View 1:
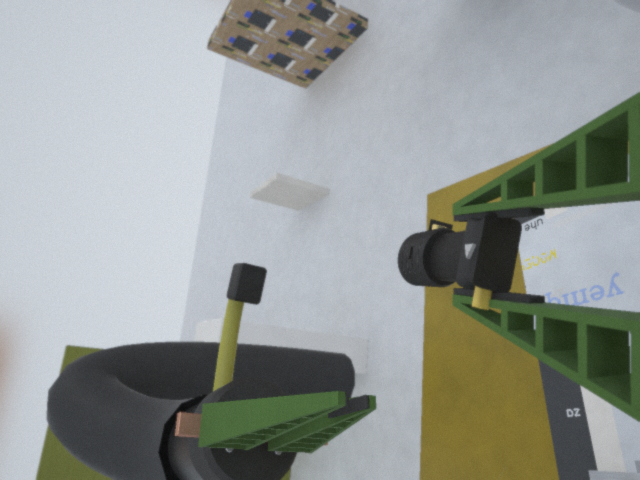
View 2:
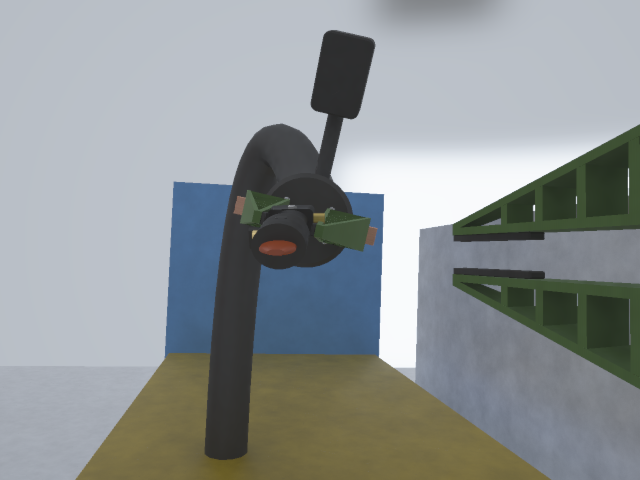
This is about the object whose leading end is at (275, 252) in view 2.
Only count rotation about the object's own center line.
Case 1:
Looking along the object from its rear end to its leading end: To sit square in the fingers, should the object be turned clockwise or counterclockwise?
counterclockwise
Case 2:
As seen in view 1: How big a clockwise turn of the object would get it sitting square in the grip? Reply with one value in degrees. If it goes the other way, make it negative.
-13
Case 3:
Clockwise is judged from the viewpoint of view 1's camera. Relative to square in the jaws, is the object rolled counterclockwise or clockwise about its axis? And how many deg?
13 deg clockwise
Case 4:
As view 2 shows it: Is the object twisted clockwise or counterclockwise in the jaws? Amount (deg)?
13 deg counterclockwise
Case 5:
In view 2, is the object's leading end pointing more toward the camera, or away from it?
toward
